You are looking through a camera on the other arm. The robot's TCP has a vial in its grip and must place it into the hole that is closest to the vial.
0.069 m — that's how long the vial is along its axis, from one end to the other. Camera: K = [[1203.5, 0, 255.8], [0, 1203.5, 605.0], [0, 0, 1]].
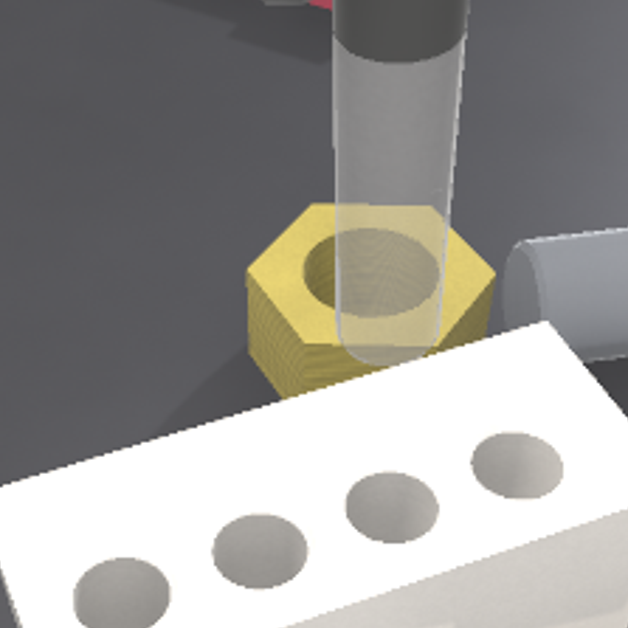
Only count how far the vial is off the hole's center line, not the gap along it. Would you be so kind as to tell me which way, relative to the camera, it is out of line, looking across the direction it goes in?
Toward the camera
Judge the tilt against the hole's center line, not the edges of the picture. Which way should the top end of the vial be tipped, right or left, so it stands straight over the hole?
It should be tipped right.
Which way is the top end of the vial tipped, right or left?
It's tipped left.
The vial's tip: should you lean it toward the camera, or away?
toward
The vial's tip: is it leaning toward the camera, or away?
away
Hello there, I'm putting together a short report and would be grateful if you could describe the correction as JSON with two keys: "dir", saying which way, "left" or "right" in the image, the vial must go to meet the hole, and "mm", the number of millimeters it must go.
{"dir": "right", "mm": 2.5}
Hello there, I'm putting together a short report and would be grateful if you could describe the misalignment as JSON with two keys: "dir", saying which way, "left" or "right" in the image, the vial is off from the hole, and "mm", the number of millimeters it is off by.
{"dir": "left", "mm": 2.5}
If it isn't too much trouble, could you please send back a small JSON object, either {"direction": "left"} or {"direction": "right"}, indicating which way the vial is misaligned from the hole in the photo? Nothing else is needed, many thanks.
{"direction": "left"}
